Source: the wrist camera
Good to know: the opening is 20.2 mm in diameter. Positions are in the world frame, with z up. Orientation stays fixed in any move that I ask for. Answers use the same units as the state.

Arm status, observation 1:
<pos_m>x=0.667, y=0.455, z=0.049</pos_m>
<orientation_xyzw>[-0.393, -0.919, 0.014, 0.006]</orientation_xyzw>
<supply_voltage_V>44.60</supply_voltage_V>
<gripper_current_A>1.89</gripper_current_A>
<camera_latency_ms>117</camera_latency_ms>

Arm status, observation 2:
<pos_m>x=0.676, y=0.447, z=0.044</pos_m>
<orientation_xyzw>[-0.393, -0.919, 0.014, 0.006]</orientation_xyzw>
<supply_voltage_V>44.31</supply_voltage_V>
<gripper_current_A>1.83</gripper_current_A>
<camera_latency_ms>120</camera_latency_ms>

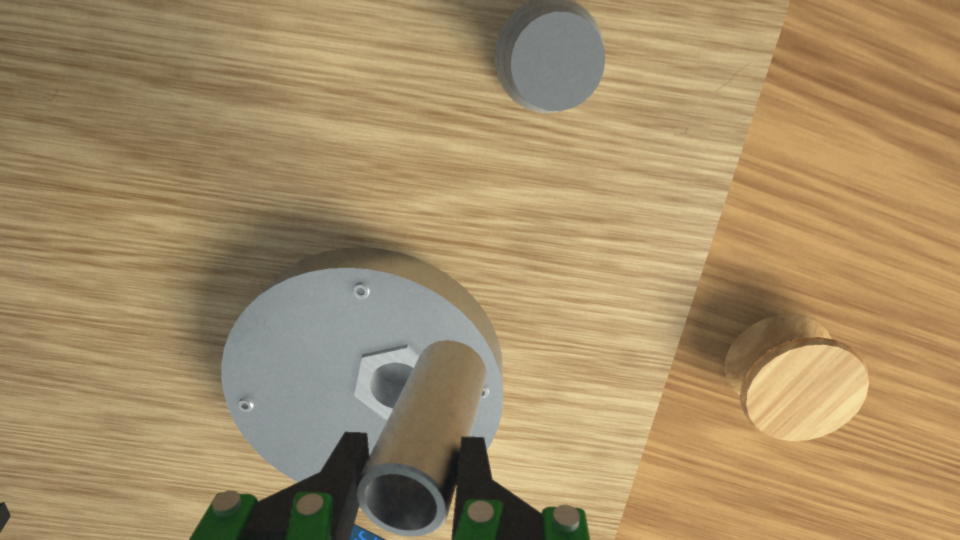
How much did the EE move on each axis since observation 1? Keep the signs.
x=0.009, y=-0.008, z=-0.005
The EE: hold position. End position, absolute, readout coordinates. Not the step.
x=0.676, y=0.447, z=0.044
